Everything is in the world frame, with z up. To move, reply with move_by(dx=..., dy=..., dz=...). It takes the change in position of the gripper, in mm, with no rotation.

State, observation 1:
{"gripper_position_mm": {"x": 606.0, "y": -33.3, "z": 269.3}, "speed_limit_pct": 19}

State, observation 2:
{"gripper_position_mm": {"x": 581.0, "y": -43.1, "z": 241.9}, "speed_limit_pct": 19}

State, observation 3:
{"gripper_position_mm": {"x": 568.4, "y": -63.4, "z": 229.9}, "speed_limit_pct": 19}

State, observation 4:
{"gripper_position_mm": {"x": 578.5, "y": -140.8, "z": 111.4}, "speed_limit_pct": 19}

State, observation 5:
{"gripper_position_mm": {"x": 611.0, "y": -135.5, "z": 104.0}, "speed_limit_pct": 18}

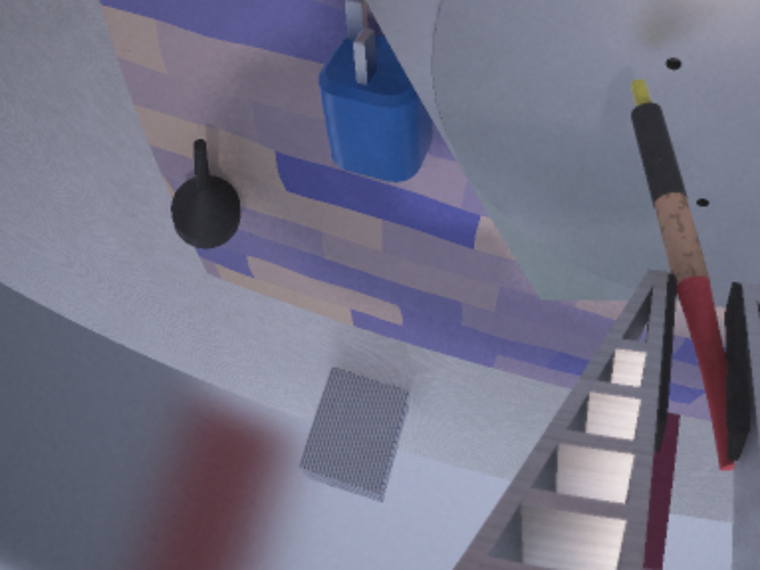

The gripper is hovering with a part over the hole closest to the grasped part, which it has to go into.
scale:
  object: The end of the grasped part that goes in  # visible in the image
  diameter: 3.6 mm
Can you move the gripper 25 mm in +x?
move_by(dx=25.0, dy=0.0, dz=0.0)
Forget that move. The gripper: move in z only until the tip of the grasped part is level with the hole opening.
move_by(dx=0.0, dy=0.0, dz=-8.3)
